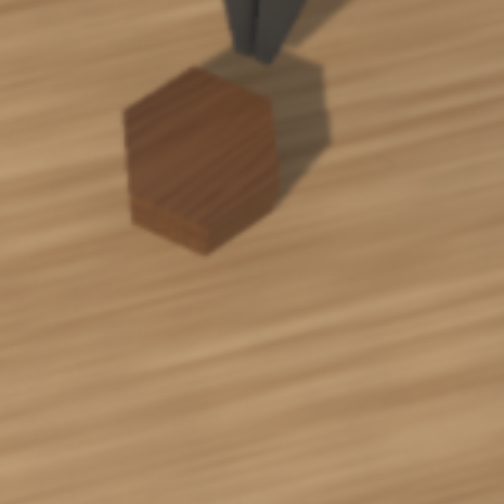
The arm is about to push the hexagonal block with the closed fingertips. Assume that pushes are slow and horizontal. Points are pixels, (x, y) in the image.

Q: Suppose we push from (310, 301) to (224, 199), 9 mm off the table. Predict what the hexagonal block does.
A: It slides along with almost no turn.
